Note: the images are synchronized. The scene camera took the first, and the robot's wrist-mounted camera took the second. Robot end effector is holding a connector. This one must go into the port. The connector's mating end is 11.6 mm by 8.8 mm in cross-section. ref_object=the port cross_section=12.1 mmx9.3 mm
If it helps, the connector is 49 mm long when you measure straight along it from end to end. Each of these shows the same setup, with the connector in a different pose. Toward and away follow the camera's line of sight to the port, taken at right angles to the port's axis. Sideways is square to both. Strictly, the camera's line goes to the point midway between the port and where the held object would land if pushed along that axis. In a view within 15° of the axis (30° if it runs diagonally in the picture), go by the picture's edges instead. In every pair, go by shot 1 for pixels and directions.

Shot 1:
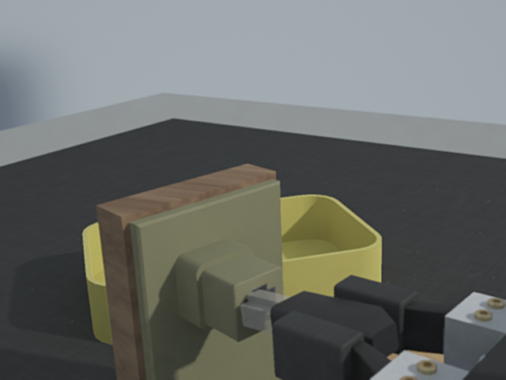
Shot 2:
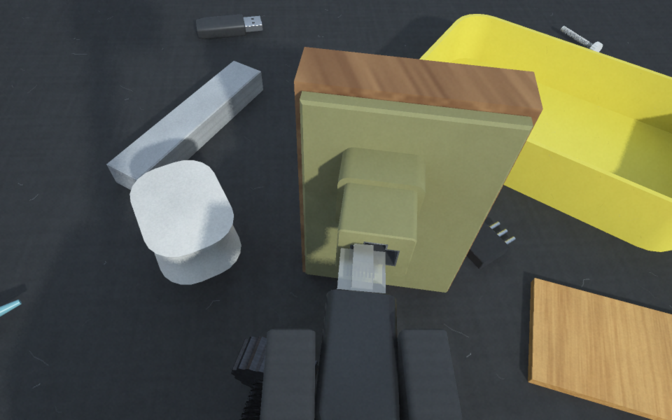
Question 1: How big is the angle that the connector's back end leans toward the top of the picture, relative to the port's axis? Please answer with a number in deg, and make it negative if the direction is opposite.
8

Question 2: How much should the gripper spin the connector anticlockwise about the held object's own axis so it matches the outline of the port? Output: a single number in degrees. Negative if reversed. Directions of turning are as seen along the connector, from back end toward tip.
0

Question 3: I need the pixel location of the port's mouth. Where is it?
(260,304)

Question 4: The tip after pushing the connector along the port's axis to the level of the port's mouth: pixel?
(253,307)

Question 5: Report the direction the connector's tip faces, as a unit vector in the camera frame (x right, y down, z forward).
[-0.67, -0.06, 0.74]

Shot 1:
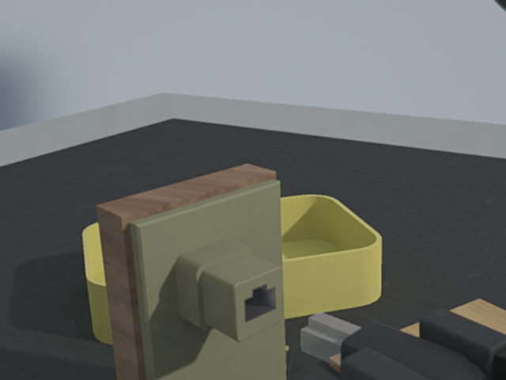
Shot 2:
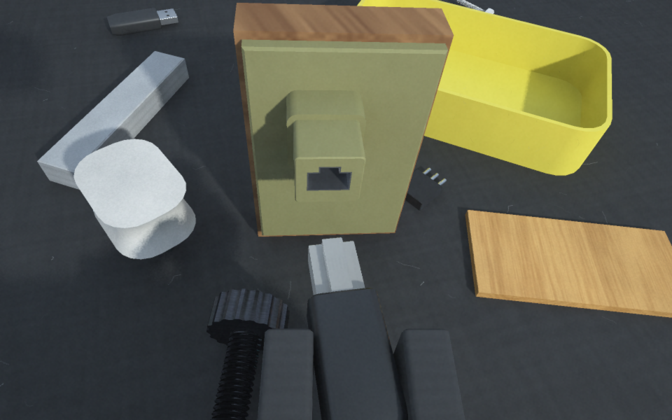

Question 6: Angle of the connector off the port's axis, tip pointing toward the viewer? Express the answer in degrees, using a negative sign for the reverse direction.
4

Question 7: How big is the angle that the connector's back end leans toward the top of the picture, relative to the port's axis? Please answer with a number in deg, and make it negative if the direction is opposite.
3

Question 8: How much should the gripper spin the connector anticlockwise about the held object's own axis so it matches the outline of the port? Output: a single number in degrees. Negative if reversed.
1

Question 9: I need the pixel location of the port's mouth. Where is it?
(260,304)

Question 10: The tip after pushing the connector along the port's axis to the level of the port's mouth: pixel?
(256,304)

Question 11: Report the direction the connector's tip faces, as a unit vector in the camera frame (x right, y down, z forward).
[-0.72, -0.19, 0.67]
